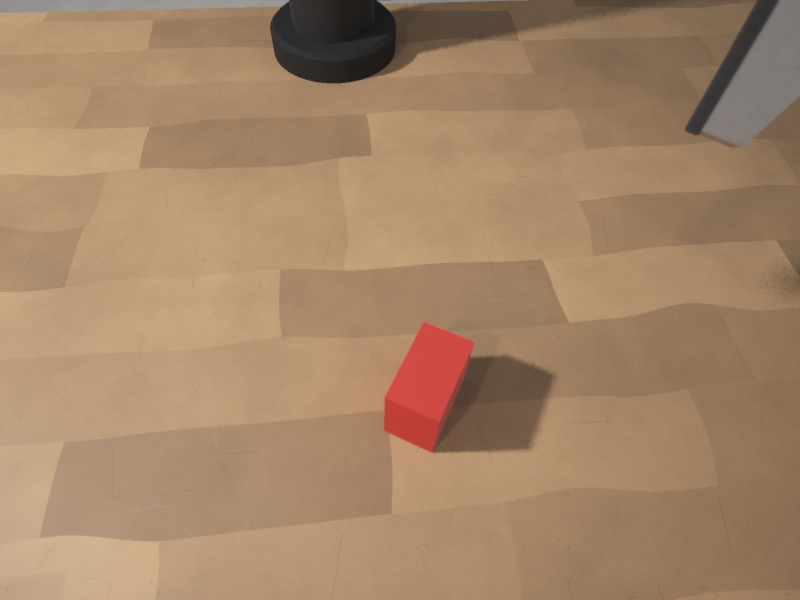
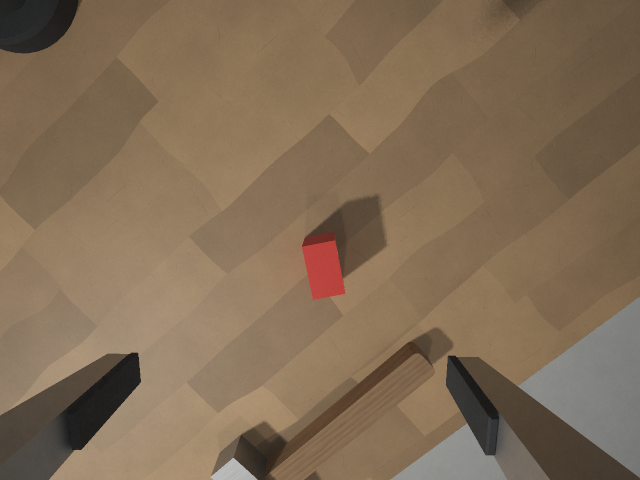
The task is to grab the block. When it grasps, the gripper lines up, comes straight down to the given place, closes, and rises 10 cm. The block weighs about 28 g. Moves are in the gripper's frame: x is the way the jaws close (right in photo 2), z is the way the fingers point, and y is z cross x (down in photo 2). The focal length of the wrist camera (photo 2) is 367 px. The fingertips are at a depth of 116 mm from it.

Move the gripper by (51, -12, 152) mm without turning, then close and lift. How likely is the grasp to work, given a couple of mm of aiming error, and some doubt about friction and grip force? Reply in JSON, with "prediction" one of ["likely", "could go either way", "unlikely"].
{"prediction": "unlikely"}
